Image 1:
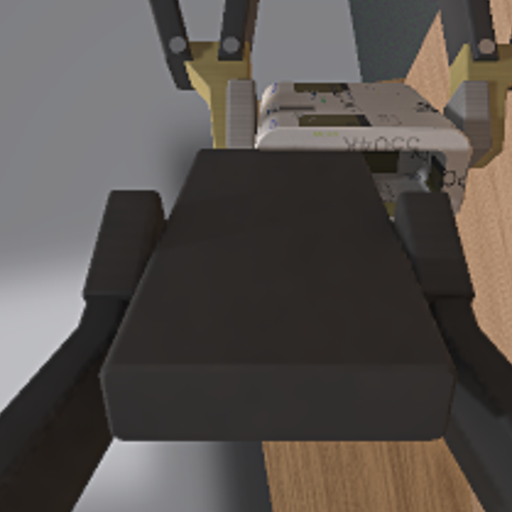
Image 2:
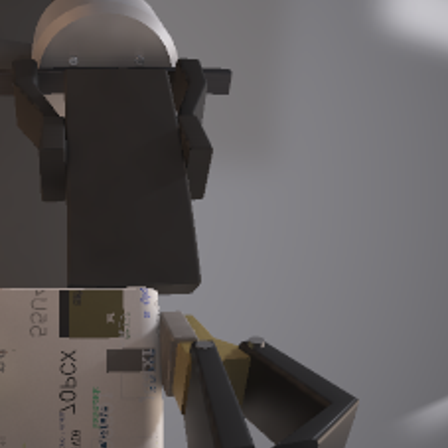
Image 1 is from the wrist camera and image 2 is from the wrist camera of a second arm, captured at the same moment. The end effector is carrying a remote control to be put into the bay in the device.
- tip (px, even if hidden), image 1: [279, 171]
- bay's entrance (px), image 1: [360, 176]
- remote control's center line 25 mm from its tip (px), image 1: [279, 206]
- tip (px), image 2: [133, 291]
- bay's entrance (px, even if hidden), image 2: [67, 299]
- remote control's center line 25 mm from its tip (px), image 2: [129, 222]
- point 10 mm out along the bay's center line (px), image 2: [67, 271]
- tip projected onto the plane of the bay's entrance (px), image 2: [134, 296]
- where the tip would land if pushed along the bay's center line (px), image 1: [279, 169]

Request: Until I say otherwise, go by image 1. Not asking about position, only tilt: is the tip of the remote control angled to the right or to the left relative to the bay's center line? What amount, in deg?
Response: 0°

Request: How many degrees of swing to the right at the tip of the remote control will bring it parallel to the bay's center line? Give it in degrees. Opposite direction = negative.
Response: 0

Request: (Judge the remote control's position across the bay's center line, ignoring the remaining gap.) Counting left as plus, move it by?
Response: -21 mm

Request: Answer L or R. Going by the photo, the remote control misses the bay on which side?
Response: L

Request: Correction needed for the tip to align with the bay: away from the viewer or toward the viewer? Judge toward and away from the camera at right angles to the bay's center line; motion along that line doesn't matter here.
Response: away

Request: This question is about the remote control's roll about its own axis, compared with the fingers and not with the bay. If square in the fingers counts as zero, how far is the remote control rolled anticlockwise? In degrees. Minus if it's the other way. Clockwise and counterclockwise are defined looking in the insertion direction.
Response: 0
